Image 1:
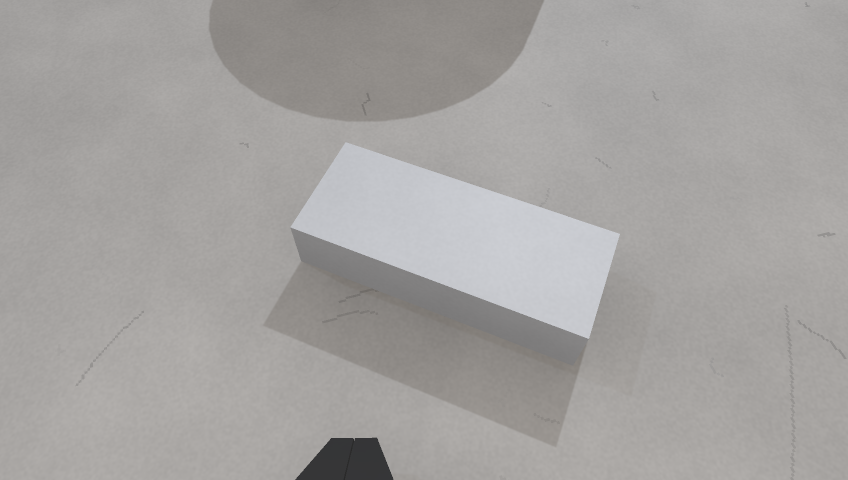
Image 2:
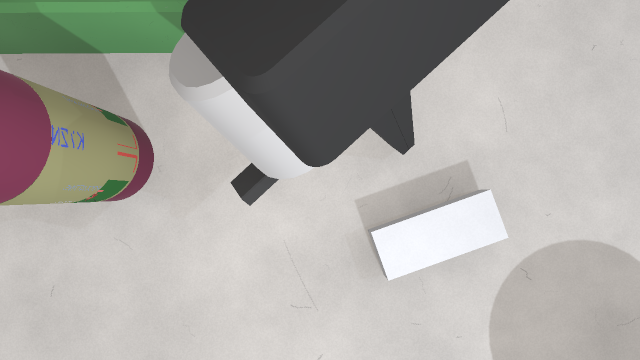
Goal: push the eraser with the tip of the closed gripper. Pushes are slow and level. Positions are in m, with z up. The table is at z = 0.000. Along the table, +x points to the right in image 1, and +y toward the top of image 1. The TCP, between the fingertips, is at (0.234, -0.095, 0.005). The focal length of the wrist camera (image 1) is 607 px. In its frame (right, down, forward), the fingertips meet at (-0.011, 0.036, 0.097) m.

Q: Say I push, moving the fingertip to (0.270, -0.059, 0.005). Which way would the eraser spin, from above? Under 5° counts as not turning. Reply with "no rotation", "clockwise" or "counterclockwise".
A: counterclockwise

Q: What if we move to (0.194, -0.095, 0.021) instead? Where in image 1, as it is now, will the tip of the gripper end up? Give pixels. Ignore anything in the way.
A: (53, 436)
